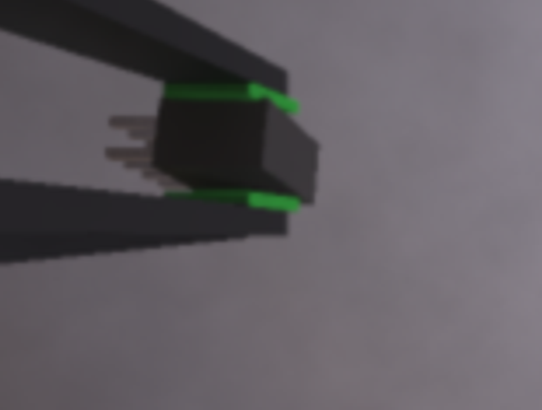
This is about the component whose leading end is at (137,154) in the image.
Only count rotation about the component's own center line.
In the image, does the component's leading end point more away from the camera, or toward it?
Away
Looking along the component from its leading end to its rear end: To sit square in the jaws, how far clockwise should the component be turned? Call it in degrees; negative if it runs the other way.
+13
